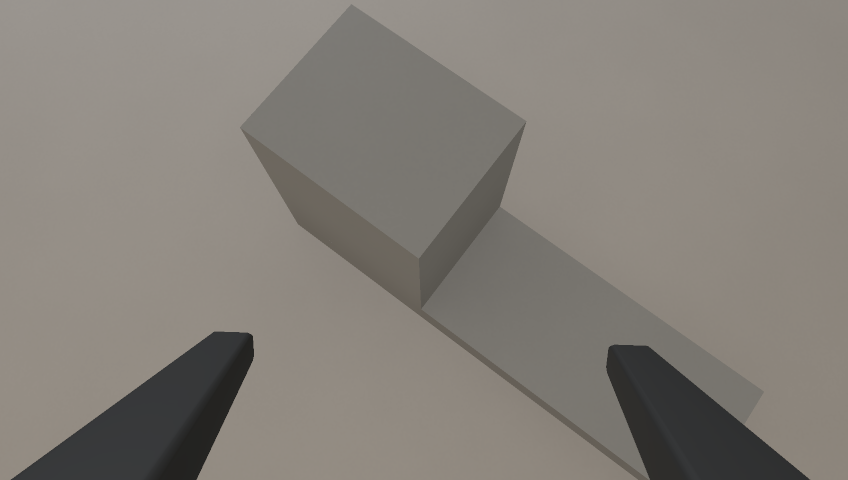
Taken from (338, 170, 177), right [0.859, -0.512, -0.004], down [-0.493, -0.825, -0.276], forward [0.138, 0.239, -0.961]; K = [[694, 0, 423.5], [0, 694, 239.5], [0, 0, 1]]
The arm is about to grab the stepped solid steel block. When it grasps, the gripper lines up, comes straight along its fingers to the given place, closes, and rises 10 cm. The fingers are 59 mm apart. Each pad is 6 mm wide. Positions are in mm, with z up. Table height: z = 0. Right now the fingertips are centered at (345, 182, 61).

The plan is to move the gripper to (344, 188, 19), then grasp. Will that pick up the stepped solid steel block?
No.

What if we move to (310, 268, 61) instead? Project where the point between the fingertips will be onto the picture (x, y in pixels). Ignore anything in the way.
(38, 56)

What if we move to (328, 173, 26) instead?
(380, 453)

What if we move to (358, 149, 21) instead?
(558, 478)

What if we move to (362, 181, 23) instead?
(496, 339)

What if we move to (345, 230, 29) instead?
(321, 187)
